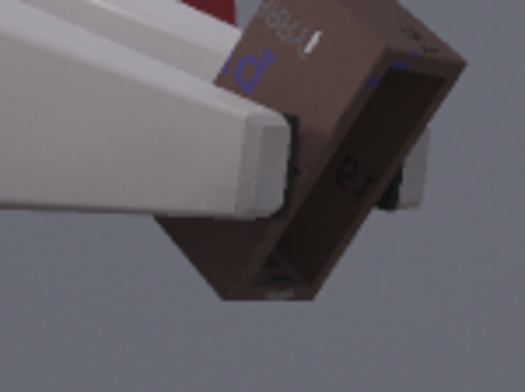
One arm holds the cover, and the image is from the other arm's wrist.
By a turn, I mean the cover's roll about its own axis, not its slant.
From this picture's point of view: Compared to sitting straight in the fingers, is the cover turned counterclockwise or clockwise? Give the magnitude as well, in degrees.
Clockwise, 6 degrees
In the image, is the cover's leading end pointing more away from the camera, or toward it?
Toward
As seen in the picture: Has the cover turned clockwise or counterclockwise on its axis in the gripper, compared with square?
Clockwise
